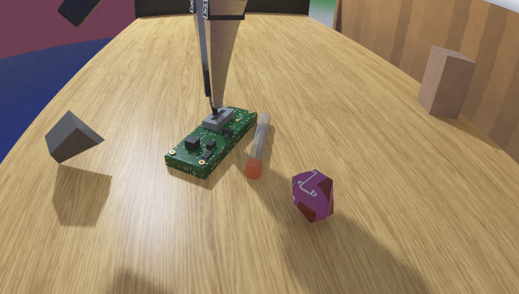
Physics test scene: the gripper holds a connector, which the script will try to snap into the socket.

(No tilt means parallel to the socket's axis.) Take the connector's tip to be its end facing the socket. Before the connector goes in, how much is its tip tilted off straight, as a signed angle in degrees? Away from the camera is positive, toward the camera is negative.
+7°
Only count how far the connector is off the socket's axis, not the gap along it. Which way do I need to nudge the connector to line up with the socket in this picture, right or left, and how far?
Right, 4.6 mm
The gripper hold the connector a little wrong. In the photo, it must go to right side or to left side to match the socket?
Right side
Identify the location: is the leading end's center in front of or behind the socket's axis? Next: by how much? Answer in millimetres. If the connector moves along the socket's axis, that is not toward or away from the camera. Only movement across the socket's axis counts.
behind, 2.8 mm
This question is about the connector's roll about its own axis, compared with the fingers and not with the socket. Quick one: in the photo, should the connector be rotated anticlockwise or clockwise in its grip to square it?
It should be rotated anticlockwise in its grip.
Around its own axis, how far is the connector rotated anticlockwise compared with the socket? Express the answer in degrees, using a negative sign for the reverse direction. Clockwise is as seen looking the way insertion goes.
40
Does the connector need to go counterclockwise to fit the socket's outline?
No
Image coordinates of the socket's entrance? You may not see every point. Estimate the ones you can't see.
(218, 114)
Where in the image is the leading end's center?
(213, 108)
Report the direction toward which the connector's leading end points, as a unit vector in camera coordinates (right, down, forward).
[0.00, 0.74, 0.68]
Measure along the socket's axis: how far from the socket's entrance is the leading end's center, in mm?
5.6 mm
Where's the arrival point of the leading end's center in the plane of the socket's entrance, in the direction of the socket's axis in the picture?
(214, 113)
